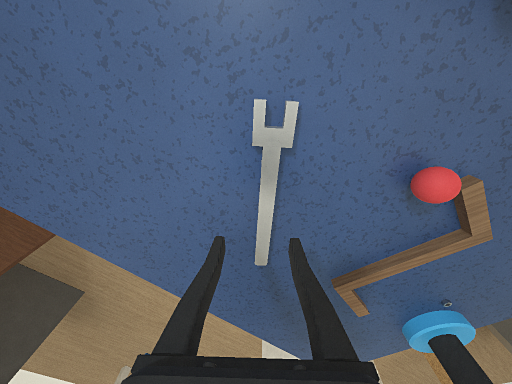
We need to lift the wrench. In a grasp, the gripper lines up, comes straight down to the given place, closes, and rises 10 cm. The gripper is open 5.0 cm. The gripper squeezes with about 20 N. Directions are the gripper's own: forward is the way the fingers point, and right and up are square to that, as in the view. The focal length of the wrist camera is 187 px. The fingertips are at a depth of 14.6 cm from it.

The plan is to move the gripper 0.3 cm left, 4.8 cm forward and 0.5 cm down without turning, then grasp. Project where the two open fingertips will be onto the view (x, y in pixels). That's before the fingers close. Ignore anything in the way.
(230, 212) and (279, 213)

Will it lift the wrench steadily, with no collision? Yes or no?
Yes
